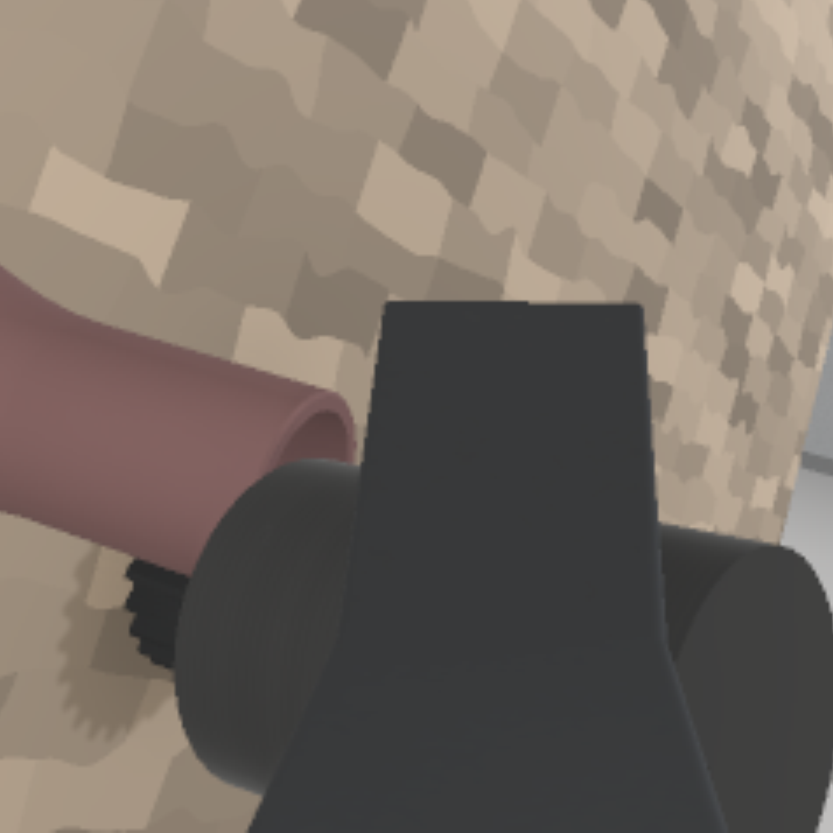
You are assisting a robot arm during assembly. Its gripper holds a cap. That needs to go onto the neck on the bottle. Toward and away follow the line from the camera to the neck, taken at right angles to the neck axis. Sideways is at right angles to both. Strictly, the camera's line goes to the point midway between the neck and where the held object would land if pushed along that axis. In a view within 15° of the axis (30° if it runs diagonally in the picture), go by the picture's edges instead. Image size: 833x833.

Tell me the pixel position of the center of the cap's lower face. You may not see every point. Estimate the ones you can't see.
(289, 619)
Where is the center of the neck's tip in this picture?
(304, 496)
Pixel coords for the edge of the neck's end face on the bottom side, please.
(267, 603)
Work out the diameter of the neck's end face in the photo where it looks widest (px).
222
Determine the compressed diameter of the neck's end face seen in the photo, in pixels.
91
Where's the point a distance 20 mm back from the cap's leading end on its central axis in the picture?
(564, 692)
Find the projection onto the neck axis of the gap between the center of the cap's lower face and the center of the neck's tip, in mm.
4.3
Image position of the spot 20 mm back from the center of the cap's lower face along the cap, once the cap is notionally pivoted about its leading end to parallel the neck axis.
(599, 729)
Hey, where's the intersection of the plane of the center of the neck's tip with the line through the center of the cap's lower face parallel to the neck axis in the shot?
(228, 597)
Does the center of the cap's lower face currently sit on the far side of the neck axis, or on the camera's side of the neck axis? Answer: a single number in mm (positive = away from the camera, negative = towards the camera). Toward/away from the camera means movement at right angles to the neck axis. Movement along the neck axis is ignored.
-5.3
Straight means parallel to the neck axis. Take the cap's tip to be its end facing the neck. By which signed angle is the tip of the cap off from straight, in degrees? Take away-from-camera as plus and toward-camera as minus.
+16°
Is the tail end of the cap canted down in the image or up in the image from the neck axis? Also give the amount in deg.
4° up
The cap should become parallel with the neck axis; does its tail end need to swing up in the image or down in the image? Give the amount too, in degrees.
4° down
